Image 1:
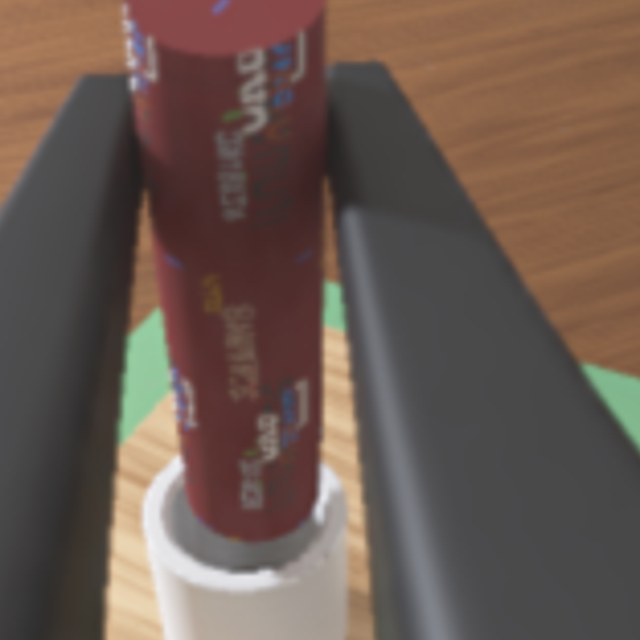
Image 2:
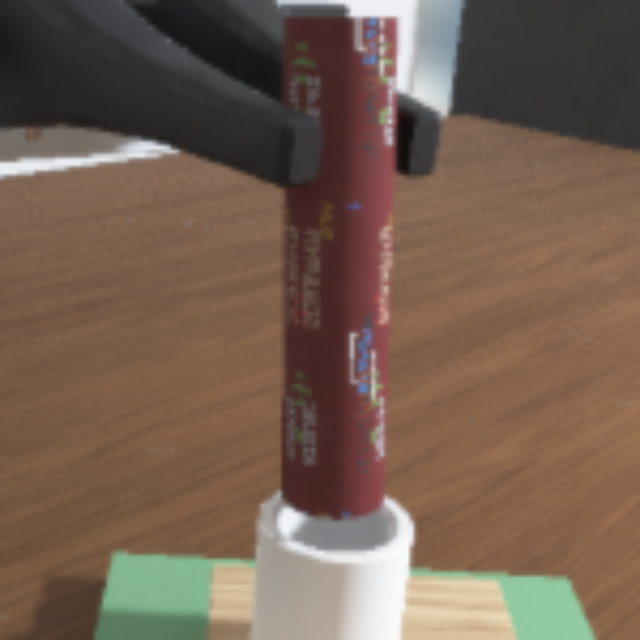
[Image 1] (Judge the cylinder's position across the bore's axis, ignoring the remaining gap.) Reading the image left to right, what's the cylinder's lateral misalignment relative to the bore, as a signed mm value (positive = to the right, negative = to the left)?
+1.4 mm

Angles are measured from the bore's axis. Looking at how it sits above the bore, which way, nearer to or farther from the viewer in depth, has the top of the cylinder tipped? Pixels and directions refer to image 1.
Toward the viewer

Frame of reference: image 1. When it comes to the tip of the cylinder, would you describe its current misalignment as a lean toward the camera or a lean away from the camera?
Away
